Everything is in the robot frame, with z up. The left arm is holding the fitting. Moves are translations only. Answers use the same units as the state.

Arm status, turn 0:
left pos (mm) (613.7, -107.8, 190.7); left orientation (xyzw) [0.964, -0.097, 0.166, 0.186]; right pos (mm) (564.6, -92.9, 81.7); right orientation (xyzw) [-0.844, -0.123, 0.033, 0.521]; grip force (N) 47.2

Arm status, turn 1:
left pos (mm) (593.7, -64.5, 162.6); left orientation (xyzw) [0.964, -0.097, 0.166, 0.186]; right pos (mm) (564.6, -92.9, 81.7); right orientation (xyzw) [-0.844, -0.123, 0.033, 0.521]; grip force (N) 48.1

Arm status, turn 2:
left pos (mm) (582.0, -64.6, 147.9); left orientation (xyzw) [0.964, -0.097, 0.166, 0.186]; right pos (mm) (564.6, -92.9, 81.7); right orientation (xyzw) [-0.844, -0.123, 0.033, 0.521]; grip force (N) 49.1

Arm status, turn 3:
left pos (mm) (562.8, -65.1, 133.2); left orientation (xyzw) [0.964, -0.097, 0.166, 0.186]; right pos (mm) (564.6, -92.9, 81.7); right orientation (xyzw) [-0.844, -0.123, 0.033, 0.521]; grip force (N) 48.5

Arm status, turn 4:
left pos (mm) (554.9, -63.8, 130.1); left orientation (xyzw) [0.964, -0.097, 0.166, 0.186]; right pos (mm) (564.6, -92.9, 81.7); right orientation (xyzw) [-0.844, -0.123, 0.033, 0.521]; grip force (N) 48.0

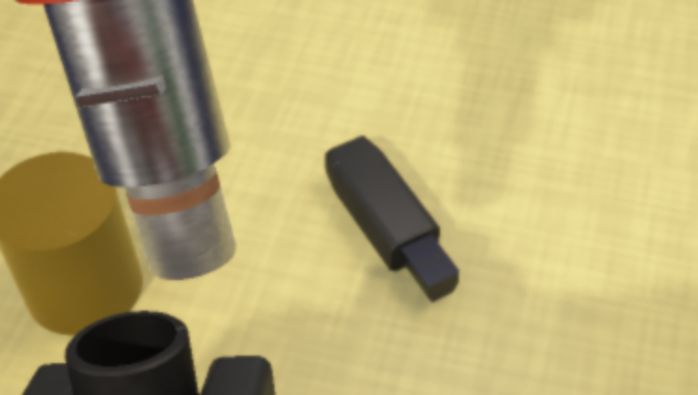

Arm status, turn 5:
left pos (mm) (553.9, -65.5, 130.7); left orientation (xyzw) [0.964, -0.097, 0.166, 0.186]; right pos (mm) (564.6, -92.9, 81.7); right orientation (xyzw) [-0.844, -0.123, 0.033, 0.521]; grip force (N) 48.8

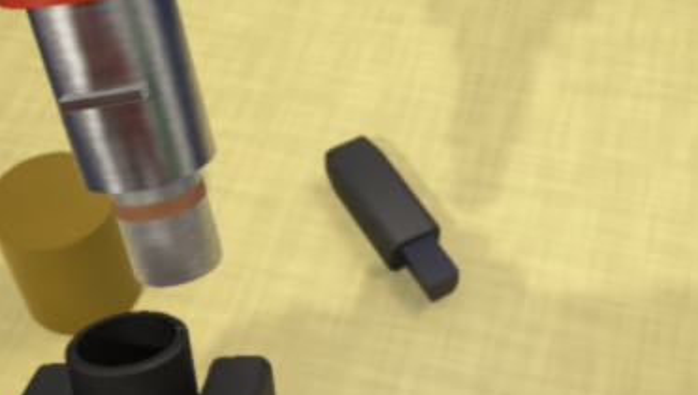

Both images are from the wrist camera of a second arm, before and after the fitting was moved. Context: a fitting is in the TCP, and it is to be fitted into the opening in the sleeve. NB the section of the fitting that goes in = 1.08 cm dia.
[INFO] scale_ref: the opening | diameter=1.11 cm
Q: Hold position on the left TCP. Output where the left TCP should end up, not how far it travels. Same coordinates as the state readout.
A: (553.9, -65.5, 130.7)

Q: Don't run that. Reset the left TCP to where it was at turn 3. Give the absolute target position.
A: (562.8, -65.1, 133.2)
